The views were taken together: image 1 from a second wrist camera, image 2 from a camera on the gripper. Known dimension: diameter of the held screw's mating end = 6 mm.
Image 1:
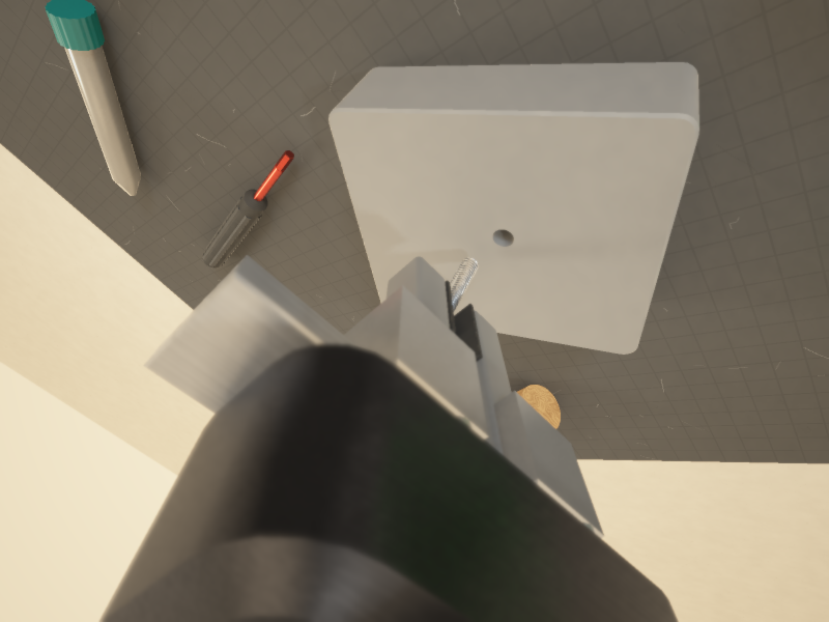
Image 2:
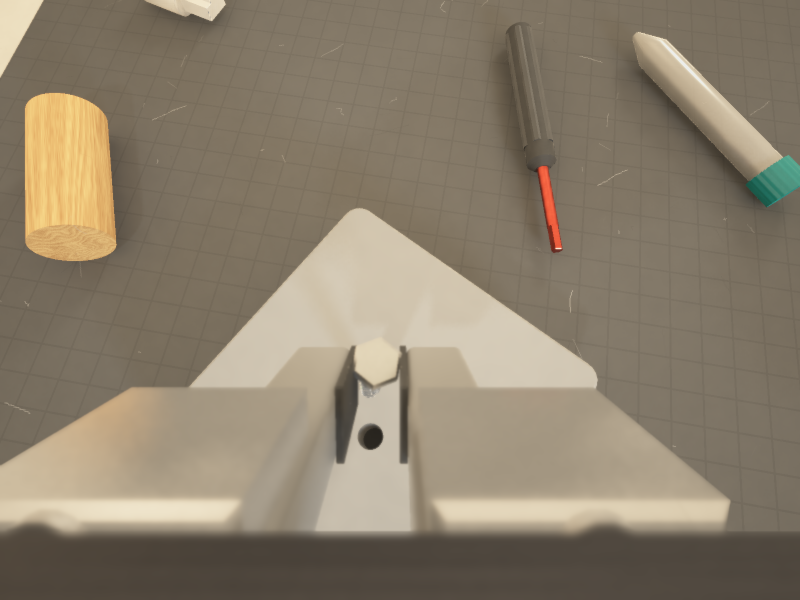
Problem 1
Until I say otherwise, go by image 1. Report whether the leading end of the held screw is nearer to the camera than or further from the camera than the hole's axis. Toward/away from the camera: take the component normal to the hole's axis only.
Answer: Further

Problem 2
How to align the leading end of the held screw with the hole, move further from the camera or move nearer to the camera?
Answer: Nearer

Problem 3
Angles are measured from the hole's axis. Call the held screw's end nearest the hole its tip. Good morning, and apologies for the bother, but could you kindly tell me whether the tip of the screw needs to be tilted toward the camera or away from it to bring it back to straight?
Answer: Toward

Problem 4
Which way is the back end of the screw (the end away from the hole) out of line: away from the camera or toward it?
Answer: Toward it

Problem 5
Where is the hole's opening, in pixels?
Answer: (503, 238)

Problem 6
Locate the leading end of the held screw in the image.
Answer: (470, 264)

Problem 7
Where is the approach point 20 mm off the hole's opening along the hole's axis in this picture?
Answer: (488, 278)

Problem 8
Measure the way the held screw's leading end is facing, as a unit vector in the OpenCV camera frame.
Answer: [0.41, -0.65, 0.64]

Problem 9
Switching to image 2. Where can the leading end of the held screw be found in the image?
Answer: (369, 387)

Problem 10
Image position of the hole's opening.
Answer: (370, 436)

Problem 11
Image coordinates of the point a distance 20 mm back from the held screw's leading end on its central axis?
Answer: (373, 375)

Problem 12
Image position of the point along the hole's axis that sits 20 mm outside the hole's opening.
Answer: (365, 433)

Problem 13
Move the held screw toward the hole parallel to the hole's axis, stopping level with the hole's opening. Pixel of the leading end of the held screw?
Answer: (370, 389)

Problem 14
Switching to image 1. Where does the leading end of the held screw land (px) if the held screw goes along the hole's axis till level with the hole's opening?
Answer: (475, 253)
